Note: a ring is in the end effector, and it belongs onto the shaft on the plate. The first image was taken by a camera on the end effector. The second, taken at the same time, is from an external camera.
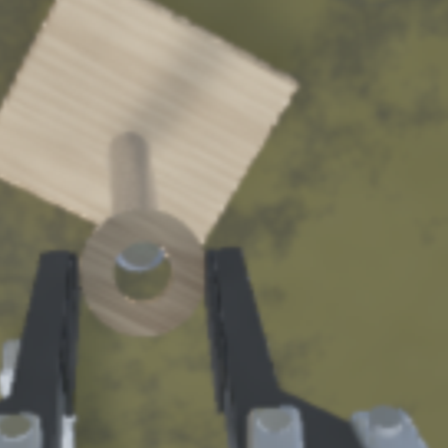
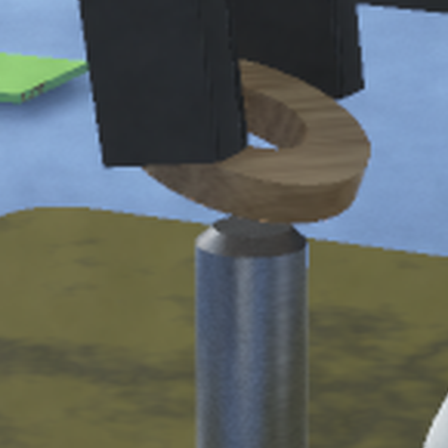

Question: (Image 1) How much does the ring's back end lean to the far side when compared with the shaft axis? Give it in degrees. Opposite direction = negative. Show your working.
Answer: Leading end at (141, 271)
10 mm back along its center line: (148, 275)
If it were straight, that would be at (143, 295)
The difference has a component of 17.7 px to the near side
At about 5.29 px/mm, that's 17.7 / 5.29 = 3.3 mm
Its back end leans asin(3.3 / 10) = 19° that way, so its leading end points to the far side
=> -19

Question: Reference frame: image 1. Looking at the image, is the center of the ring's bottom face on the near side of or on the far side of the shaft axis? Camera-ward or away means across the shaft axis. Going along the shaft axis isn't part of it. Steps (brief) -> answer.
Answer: Image 1: leading end at (141, 271), shaft at (139, 249)
Image 2: leading end at (236, 157), shaft at (251, 225)
Let g be the gap along the axis, d the offset away from image 1's camera, and s the offset to the right in image 1
s ≈ -0.2 mm
In image 1 it looks 3.9 mm out along the axis: 0.4 g + 0.92 d = 3.9
In image 2 it looks 6.1 mm out along the axis: 0.96 g + 0.08 d - 0.27 s = 6.1
Solving: g = 6.2 mm, d = 1.6 mm
=> Far side

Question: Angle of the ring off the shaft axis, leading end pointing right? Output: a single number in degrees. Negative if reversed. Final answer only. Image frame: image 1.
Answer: -7
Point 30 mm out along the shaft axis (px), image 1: (148, 324)
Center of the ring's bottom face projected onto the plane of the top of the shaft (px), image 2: (236, 223)
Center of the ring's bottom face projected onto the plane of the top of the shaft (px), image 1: (139, 257)
